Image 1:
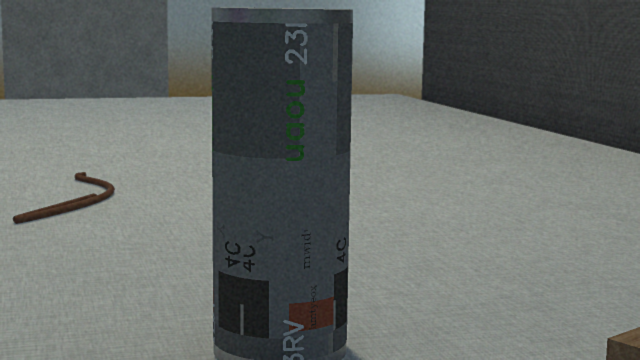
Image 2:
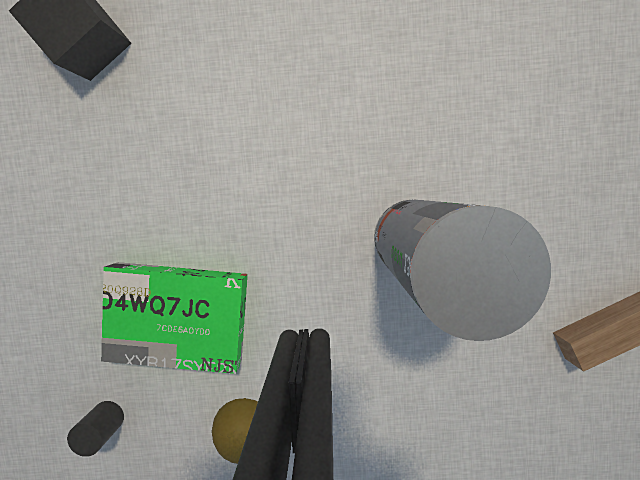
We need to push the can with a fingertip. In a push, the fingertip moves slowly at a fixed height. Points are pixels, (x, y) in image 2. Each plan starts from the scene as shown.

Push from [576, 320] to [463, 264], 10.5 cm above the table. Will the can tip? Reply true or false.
true

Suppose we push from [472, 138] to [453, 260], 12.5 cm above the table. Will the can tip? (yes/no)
yes
